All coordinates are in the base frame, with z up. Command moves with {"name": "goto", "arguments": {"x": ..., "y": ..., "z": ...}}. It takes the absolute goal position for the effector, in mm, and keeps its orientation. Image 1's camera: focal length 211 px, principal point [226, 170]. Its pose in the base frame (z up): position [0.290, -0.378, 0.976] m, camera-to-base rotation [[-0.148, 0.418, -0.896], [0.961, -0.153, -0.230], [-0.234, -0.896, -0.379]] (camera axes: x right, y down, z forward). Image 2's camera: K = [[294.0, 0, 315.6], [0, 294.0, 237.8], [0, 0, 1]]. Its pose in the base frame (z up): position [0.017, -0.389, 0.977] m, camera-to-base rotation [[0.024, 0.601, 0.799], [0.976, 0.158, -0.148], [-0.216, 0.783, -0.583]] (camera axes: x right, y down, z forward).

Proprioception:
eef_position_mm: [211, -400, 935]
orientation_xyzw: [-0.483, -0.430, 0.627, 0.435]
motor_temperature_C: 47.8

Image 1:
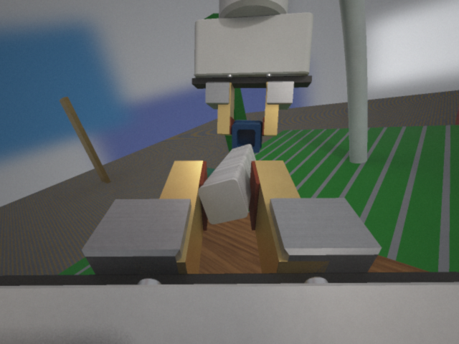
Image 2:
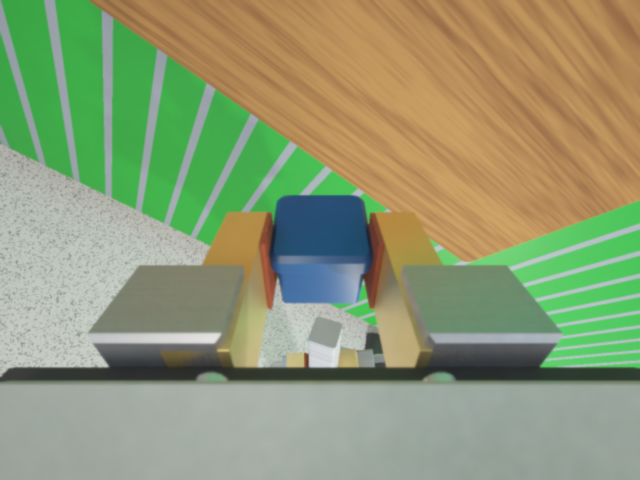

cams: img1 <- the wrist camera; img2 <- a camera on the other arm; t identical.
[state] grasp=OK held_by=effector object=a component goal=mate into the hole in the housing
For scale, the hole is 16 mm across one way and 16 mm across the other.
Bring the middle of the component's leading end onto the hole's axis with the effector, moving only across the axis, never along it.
{"name": "goto", "arguments": {"x": 211, "y": -403, "z": 938}}
